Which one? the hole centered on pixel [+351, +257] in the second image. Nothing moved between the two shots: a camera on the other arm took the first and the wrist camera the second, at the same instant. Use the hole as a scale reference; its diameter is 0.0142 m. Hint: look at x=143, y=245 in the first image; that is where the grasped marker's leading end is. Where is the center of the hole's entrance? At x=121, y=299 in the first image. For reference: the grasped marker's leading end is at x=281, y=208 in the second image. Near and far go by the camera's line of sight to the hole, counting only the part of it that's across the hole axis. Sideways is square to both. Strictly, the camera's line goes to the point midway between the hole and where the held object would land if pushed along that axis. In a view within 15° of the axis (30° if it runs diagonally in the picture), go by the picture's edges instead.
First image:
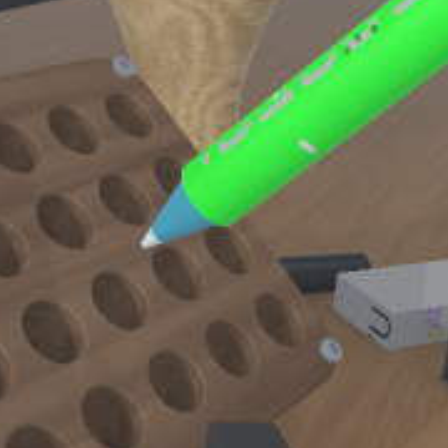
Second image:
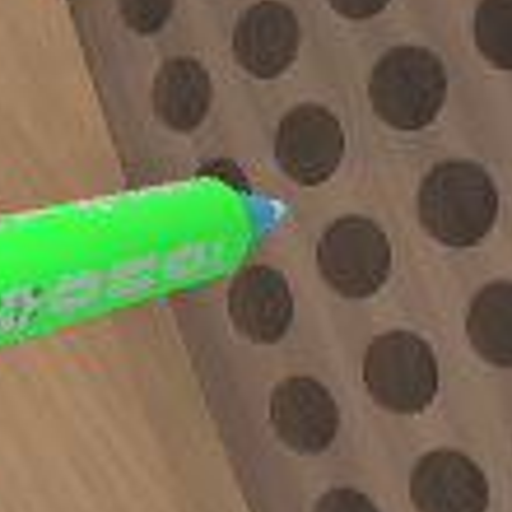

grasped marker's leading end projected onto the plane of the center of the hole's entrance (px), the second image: x=348, y=208
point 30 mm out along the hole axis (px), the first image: x=204, y=220
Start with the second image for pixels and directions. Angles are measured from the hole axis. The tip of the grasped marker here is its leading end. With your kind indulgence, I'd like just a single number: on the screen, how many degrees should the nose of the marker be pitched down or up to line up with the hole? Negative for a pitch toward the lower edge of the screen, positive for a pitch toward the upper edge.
-8°
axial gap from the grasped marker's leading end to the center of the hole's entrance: 20.3 mm
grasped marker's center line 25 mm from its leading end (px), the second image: x=178, y=234
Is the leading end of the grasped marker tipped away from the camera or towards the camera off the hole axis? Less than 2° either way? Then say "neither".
neither
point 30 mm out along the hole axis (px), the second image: x=248, y=265
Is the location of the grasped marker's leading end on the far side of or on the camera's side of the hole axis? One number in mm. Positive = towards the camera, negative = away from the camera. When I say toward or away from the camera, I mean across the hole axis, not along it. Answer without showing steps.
-0.1
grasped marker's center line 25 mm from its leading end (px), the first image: x=234, y=174
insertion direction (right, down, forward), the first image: [-0.47, 0.48, 0.74]
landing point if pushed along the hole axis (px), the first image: x=90, y=298
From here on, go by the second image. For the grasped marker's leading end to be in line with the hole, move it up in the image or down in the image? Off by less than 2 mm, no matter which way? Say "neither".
down
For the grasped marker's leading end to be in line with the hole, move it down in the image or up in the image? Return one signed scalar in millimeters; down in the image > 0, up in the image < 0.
8.3
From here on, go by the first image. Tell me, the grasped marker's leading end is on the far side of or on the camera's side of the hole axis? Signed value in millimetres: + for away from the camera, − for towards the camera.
-6.8
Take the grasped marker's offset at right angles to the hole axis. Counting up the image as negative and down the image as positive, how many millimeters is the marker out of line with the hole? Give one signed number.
-4.7 mm
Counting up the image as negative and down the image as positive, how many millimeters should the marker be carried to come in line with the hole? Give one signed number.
+4.7 mm
